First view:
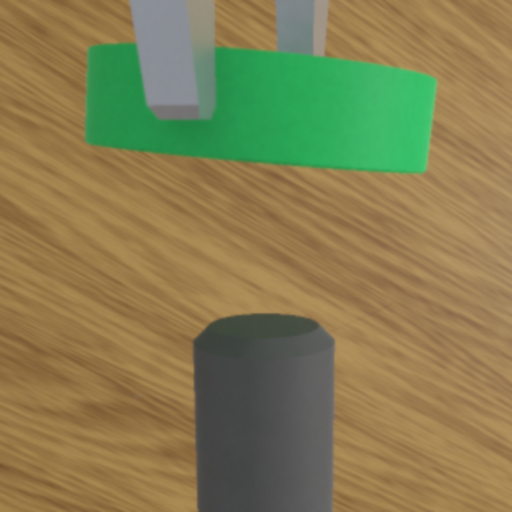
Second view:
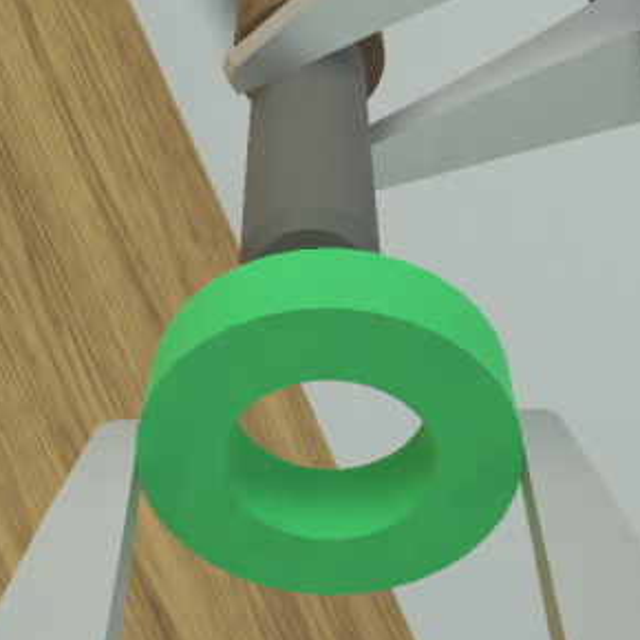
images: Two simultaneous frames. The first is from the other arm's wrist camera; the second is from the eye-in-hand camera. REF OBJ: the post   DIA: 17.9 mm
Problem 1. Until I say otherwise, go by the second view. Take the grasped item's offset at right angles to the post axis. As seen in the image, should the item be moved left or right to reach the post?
Left
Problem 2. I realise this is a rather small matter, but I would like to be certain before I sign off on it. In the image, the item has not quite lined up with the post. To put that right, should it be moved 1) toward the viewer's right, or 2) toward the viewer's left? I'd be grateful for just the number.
2
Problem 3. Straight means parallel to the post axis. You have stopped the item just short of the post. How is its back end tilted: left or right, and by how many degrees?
Left, 2°
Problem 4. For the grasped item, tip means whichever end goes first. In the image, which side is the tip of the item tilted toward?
Right
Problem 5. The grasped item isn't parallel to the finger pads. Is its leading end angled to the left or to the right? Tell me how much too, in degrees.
Right, 2°
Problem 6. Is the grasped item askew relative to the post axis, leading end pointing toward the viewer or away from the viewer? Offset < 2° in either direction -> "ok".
Away
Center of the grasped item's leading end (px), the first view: [256, 157]
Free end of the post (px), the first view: [263, 325]
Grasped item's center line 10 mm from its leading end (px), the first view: [263, 68]
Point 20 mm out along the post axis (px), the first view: [262, 162]
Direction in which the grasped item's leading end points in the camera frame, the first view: [-0.09, 0.97, 0.22]
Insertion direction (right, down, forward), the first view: [0.00, 0.97, 0.22]
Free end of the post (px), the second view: [310, 273]
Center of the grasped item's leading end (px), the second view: [330, 396]
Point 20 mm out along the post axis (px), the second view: [311, 391]
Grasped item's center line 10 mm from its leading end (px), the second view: [328, 462]
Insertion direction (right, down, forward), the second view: [-0.02, -0.56, 0.83]
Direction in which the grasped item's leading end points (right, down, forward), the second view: [0.01, -0.49, 0.87]
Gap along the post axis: 0.0206 m
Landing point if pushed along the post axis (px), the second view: [326, 273]
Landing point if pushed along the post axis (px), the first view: [258, 328]
